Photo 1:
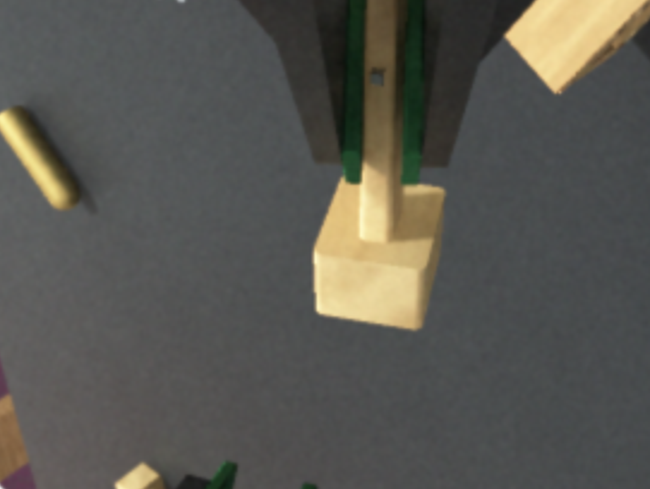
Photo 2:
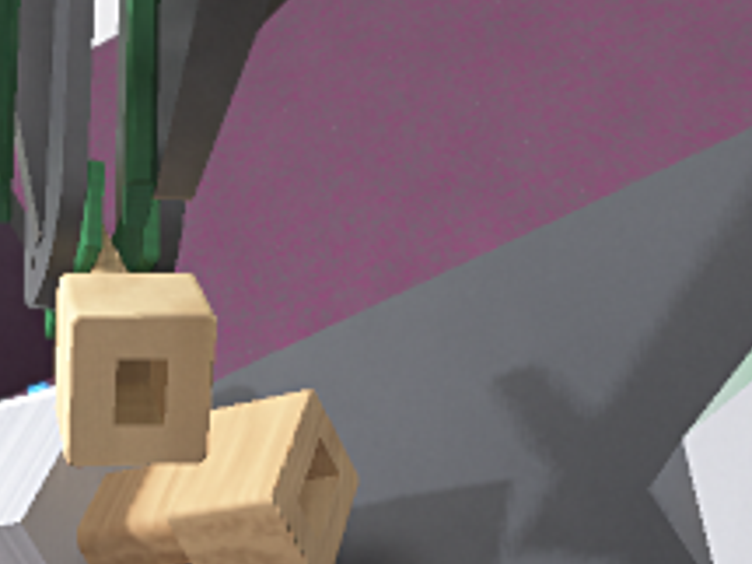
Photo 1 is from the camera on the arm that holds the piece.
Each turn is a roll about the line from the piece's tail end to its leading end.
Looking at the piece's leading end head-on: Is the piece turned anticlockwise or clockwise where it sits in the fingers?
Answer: Anticlockwise
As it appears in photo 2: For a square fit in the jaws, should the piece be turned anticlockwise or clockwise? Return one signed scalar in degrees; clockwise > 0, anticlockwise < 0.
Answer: +10
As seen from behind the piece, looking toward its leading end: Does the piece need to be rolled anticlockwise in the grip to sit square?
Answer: Yes
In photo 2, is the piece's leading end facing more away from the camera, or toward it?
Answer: Toward
